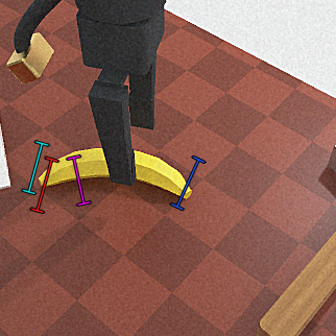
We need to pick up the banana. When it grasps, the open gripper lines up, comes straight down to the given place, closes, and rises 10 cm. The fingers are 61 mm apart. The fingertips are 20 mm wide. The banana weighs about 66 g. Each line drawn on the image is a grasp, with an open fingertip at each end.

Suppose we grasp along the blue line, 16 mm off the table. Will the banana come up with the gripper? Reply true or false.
false
